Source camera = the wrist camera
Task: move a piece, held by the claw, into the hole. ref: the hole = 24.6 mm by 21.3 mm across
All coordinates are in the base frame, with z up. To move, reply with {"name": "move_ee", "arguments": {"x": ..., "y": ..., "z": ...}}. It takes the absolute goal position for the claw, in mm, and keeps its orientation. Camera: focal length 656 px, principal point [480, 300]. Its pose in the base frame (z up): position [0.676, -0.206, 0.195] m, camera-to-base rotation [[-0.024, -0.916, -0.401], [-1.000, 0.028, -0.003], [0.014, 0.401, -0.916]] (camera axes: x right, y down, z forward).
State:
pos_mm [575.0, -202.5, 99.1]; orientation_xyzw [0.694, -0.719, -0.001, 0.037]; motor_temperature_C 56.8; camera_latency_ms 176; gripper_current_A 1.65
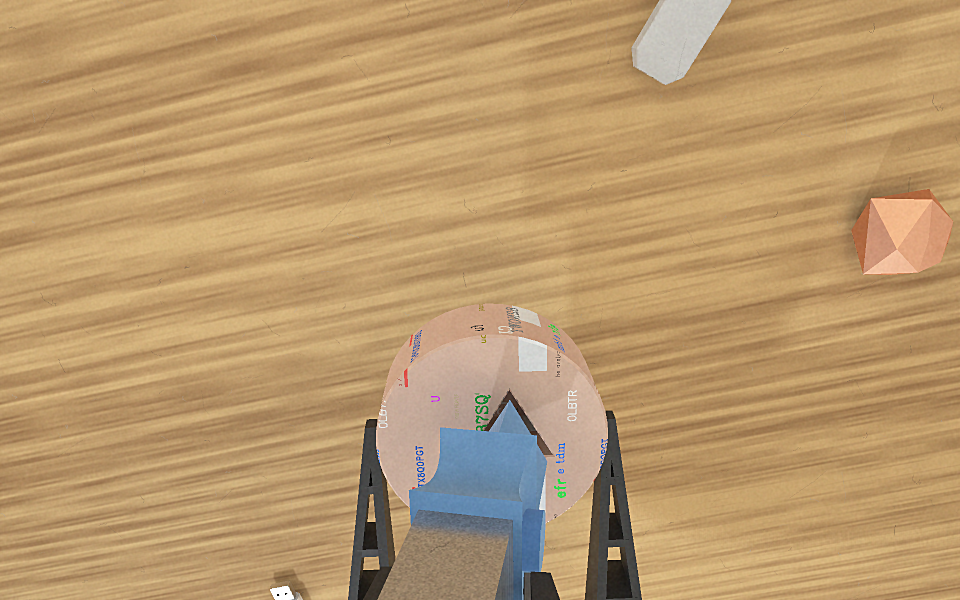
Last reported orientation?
[0.694, -0.719, -0.001, 0.037]
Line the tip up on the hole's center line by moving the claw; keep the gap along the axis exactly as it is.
{"name": "move_ee", "arguments": {"x": 572.9, "y": -202.7, "z": 99.2}}
